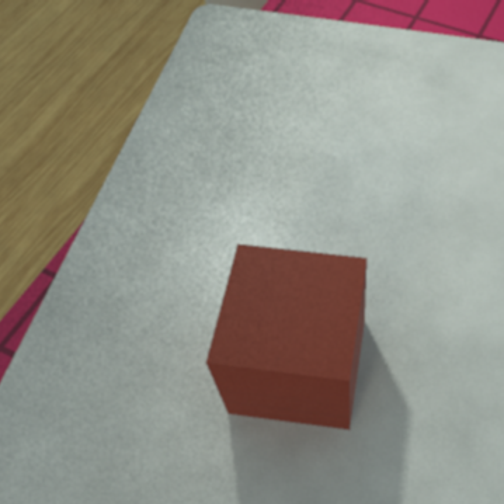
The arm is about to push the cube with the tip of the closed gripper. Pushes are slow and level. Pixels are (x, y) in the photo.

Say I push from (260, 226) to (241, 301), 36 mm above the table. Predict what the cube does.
It slides, and turns counterclockwise by about 25° (seen from above).
